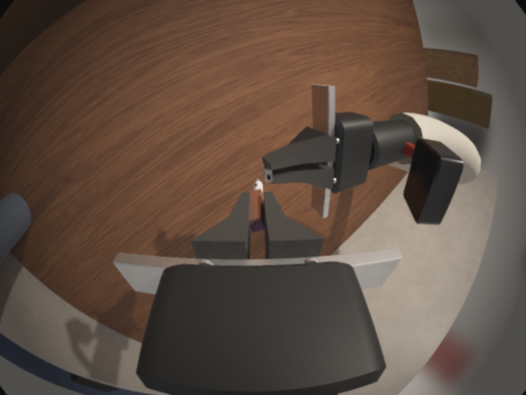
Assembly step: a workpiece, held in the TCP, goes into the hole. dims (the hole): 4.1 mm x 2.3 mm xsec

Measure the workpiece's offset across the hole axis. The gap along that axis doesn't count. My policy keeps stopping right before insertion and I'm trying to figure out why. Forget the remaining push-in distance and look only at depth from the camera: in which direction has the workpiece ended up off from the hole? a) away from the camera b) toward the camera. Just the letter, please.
a
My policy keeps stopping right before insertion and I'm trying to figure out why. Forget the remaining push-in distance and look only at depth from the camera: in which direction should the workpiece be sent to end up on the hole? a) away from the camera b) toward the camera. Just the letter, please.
b
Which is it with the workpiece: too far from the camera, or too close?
Too far from the camera, 2.0 mm.
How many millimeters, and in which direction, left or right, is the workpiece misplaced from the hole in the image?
7.1 mm, left
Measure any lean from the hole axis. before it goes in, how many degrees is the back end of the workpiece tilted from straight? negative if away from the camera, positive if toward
+5.0°
